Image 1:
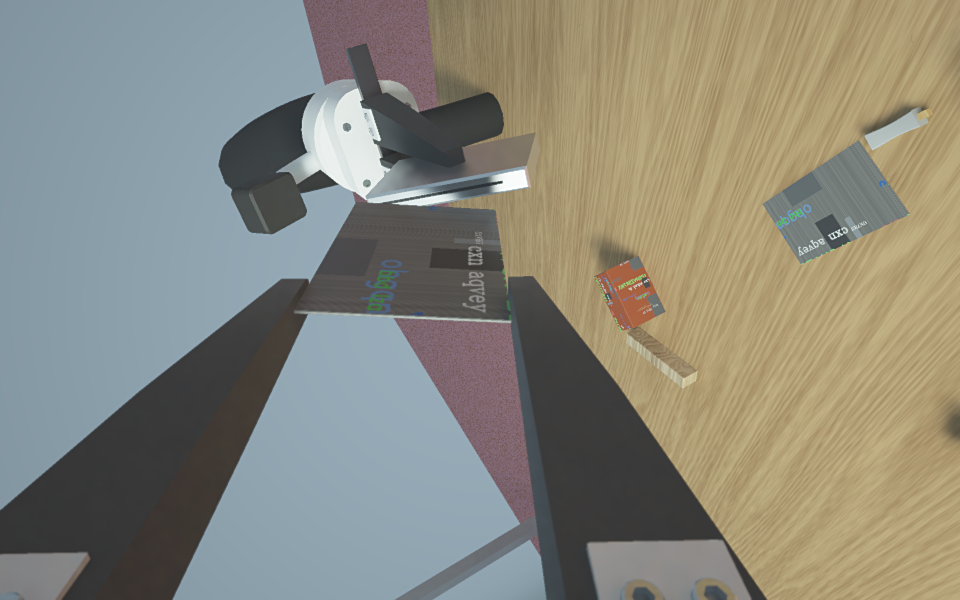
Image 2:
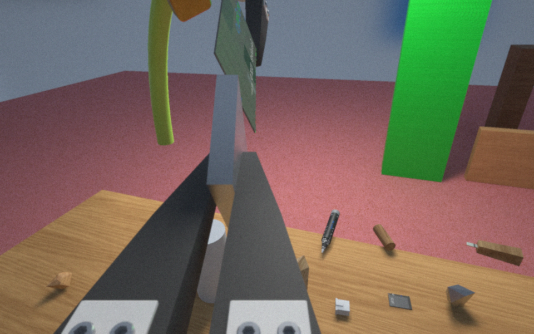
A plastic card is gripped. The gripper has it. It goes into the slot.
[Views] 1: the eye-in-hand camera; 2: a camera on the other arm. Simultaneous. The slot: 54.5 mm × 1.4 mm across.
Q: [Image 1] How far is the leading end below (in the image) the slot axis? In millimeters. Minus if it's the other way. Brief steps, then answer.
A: Leading end at (426, 206), slot at (437, 193)
Gap along the axis ≈ 8.8 mm
Pushed straight in, it lands at (431, 198)
Its miss has a component of 4.9 px toward the bottom of the picture
Scale that way ≈ 2.37 px/mm
Offset = 4.9 / 2.37 = 2.1 mm
So: +2.1
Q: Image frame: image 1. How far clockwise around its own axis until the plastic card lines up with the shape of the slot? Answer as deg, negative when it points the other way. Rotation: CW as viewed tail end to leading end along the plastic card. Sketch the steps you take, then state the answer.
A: Across its leading end, its midline runs from (359, 202) to (491, 210)
Matched to the slot, that would run from (363, 221) to (490, 191)
So it's rolled about 17° clockwise
So: -17
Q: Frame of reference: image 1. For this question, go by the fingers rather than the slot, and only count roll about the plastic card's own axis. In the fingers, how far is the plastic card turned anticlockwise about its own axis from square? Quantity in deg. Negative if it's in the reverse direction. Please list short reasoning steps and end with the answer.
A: Across its leading end, its midline runs from (359, 202) to (491, 210)
Square in the fingers, that would run from (360, 207) to (492, 206)
So it's rolled about 4° clockwise
So: -4
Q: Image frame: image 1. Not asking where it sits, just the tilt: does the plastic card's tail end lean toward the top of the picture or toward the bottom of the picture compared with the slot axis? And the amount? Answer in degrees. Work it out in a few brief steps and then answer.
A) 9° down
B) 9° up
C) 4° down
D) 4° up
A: Leading end at (426, 206)
50 mm back along its center line: (415, 258)
If it were straight, that would be at (387, 267)
The difference has a component of 9.4 px toward the top of the picture
At about 2.87 px/mm, that's 9.4 / 2.87 = 3.3 mm
Its tail end leans asin(3.3 / 50) = 4° that way, so its leading end points toward the bottom of the picture
So: D
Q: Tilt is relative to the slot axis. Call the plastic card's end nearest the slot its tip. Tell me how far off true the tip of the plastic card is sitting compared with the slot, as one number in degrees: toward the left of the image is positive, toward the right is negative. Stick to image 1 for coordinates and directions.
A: 11°
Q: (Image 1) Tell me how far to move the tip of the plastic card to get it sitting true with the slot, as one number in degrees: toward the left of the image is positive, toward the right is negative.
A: -11°
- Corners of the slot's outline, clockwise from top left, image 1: (377, 203), (500, 180), (501, 183), (378, 206)
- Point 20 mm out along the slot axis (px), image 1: (425, 213)
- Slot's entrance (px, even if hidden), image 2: (234, 116)
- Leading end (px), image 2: (237, 98)
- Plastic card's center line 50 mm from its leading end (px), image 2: (240, 43)
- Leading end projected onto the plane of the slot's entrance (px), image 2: (236, 112)
